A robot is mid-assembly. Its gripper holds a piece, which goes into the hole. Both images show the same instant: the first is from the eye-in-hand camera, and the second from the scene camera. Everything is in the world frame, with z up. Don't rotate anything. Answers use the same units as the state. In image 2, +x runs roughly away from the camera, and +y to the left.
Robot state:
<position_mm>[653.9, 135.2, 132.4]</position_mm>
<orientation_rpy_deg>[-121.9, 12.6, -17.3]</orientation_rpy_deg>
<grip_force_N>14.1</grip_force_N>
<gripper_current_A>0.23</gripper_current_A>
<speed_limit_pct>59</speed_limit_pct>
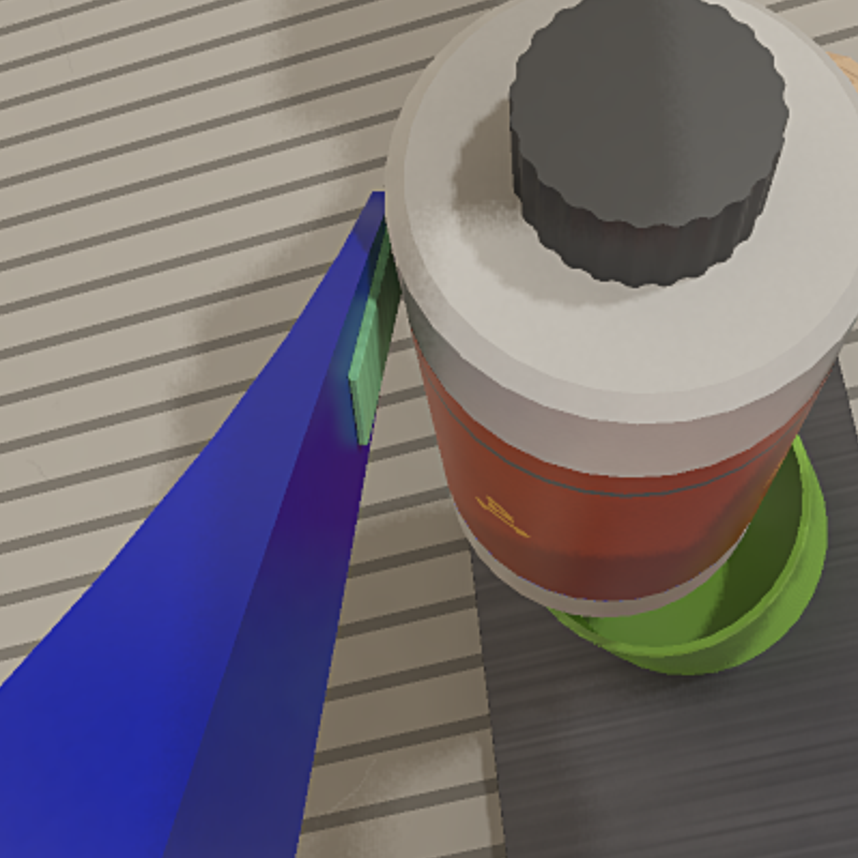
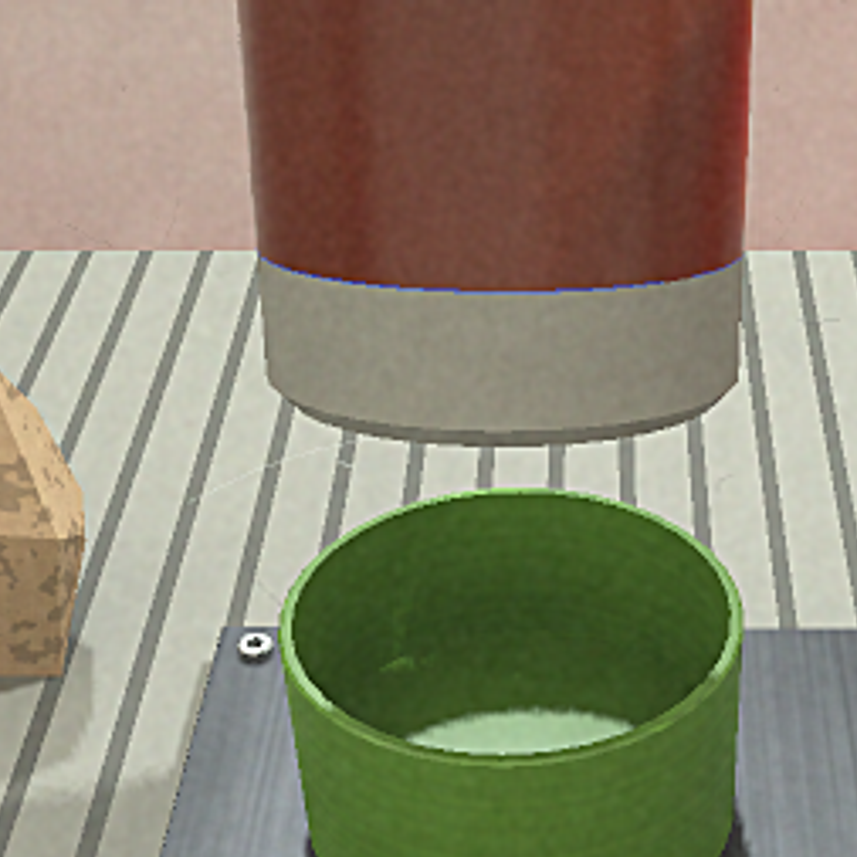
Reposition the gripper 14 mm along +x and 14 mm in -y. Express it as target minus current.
[14.0, -14.0, 0.0]
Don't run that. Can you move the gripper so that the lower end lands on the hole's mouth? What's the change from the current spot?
[2.4, 0.3, -29.1]
